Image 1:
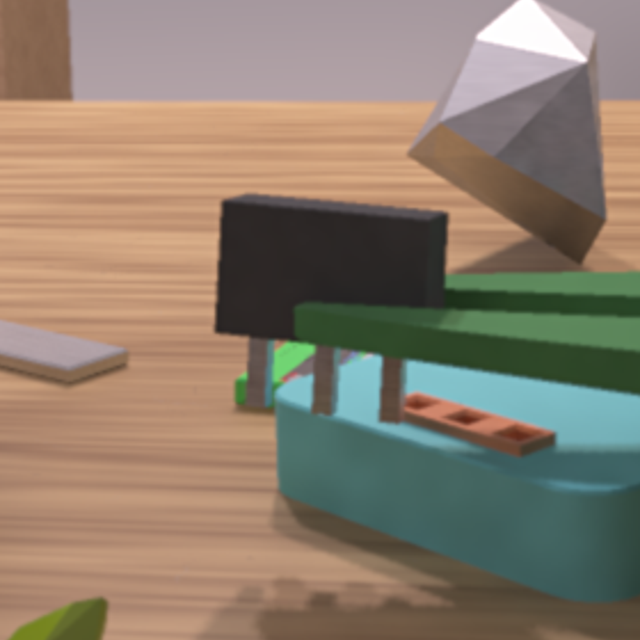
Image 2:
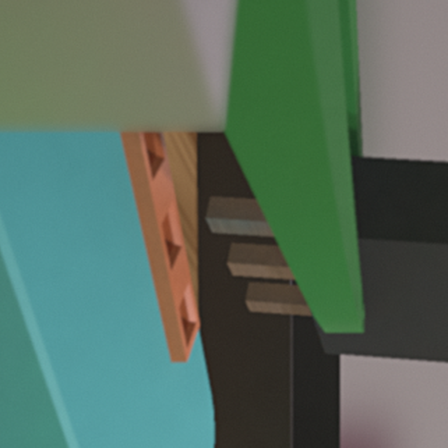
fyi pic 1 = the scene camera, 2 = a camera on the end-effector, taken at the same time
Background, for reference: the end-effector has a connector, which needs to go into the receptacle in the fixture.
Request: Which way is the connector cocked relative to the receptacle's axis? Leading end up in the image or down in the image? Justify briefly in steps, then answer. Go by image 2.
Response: Leading end at [232, 259]
30 mm back along its center line: [424, 272]
If it were straight, that would be at [425, 259]
The difference has a component of 12.7 px down in the image
At about 6.57 px/mm, that's 12.7 / 6.57 = 1.9 mm
Its back end leans asin(1.9 / 30) = 4° that way, so its leading end points up in the image
Answer: Up
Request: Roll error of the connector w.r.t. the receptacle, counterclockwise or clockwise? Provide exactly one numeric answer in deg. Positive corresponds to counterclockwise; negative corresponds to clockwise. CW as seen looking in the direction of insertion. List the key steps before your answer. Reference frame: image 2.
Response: Across its leading end, its midline runs from [230, 269] to [234, 249]
Matched to the receptacle, that would run from [229, 264] to [235, 253]
So it's rolled about 29° counterclockwise
Answer: +29
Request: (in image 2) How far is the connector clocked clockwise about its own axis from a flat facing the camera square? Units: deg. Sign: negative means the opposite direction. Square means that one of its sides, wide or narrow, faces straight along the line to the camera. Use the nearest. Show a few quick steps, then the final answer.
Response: Across its leading end, its midline runs from [230, 269] to [234, 249]
Square to the camera, that would run from [231, 270] to [232, 247]
So it's rolled about 30° clockwise
Answer: +30
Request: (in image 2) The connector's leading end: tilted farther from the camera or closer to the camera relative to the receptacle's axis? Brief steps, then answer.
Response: If it were straight, the connector would be seen about 78° from end-on
It's seen about 73° from end-on
Its back end leans 78 - 73 = 5° closer to the camera, so its leading end points farther from the camera
Answer: Farther
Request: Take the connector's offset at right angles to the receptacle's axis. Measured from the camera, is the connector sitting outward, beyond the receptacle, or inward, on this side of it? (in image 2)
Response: Outward
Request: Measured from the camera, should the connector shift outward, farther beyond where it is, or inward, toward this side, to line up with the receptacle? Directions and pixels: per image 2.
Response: Inward
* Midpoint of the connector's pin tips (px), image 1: [324, 412]
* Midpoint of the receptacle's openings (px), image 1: [466, 417]
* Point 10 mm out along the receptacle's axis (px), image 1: [465, 361]
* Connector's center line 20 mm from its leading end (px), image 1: [330, 296]
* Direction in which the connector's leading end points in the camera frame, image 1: [-0.05, 1.00, 0.02]
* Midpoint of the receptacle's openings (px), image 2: [172, 235]
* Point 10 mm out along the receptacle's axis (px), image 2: [251, 235]
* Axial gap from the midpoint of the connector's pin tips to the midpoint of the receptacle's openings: 2.4 mm
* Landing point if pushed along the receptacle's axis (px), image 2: [216, 259]
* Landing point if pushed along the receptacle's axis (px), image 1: [324, 426]
